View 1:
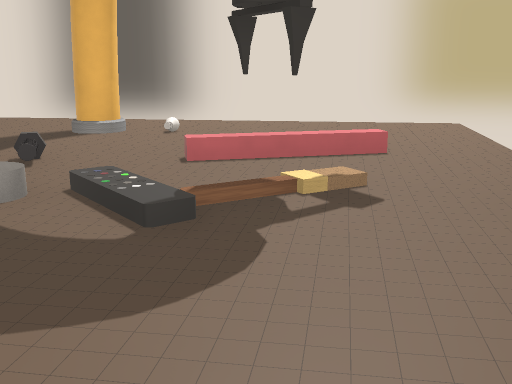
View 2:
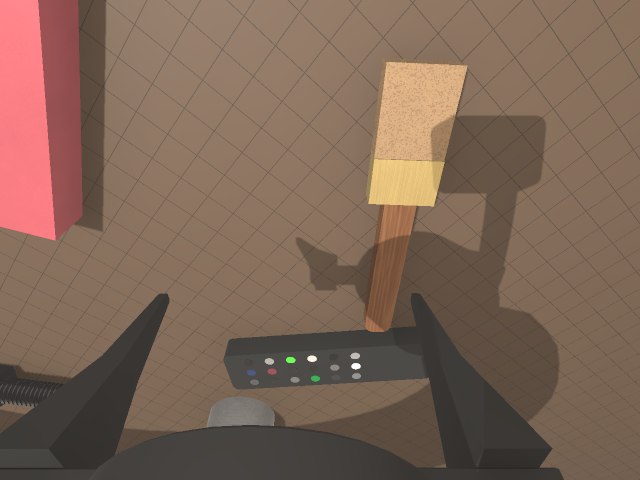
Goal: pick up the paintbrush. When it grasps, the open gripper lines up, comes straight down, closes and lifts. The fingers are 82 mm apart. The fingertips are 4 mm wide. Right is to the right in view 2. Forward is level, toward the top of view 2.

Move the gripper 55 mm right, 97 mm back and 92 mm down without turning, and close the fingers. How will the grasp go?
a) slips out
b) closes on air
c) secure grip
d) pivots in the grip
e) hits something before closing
c

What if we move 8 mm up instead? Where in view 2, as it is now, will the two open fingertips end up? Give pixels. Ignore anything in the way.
(159, 314) and (416, 314)
